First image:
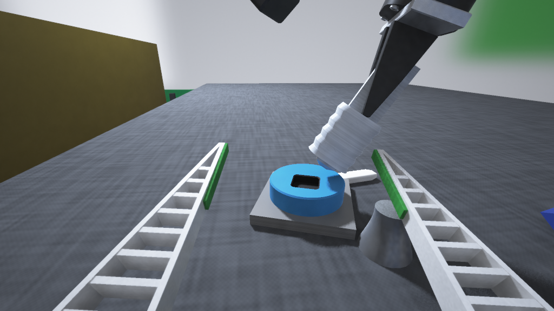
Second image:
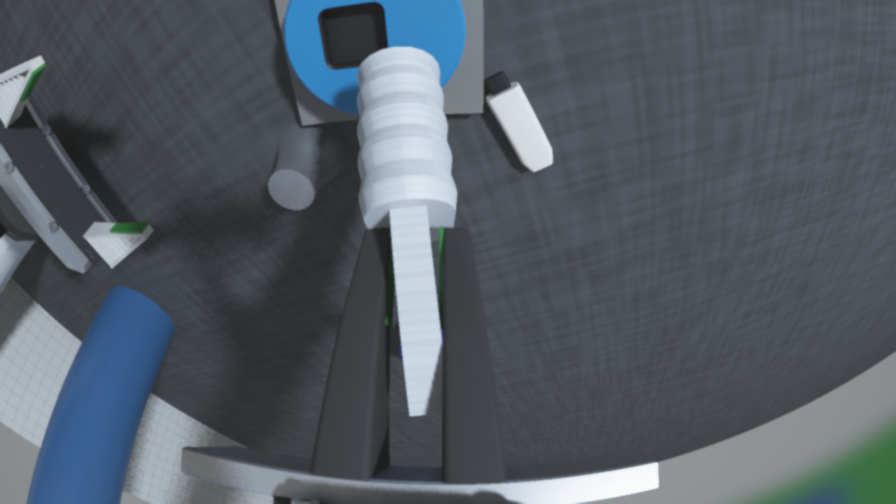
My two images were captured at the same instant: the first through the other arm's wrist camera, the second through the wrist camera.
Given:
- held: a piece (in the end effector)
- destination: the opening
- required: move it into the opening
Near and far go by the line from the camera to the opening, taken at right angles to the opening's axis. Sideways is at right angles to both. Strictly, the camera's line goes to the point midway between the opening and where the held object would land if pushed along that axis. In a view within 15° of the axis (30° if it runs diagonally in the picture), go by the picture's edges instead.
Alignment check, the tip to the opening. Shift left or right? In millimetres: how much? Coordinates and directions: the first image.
12.1 mm left
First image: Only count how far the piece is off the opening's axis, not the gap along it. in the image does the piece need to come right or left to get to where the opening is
left
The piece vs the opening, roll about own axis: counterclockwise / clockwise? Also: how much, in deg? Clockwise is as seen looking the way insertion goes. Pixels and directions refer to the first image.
2° clockwise
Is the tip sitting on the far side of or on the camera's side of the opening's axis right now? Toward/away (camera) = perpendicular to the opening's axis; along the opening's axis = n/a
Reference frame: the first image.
Far side
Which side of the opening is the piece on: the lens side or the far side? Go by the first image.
the far side
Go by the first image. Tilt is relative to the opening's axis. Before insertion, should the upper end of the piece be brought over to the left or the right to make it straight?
left
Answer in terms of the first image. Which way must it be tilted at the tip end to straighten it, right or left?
right
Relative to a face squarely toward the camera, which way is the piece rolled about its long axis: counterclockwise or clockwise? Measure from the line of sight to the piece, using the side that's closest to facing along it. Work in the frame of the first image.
Counterclockwise
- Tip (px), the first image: (322, 165)
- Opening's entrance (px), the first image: (305, 181)
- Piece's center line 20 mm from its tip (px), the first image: (338, 145)
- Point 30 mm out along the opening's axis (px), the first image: (308, 144)
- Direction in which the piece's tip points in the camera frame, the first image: [-0.52, 0.79, 0.33]
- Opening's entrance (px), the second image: (353, 36)
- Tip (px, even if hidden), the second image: (399, 74)
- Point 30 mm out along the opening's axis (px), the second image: (326, 63)
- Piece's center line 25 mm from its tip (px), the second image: (404, 143)
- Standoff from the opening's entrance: 8.2 mm
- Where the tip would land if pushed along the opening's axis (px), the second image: (401, 66)
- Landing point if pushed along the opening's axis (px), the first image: (322, 174)
